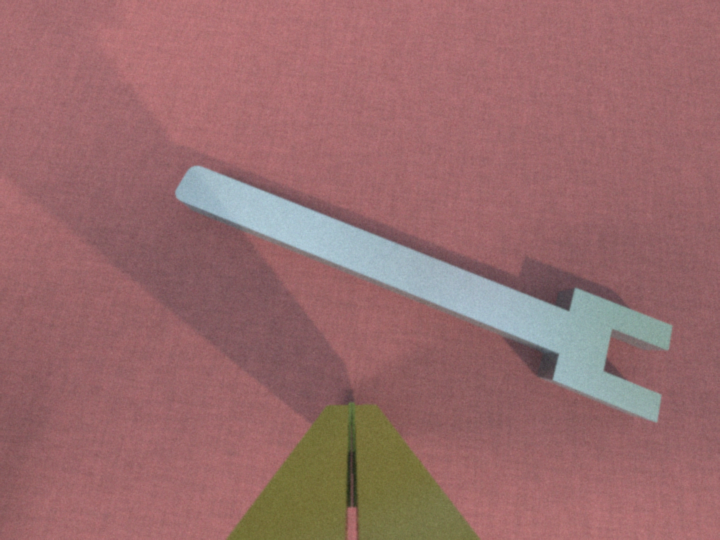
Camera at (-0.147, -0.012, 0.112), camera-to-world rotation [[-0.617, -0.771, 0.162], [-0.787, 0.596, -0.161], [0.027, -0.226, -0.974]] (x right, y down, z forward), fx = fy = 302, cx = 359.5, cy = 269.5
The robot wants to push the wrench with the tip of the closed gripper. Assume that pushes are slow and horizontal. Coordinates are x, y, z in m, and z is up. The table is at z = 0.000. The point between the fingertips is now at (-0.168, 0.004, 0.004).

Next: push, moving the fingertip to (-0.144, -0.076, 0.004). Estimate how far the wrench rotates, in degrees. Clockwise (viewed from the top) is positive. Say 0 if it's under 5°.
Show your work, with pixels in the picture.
The push goes from (351, 424) to (479, 230).
In the picture, it goes mostly up.
The center of mass is at (430, 282).
The push's line passes right of the center of mass.
Pushing up, right of the center of mass, turns it counterclockwise.
Answer: -20
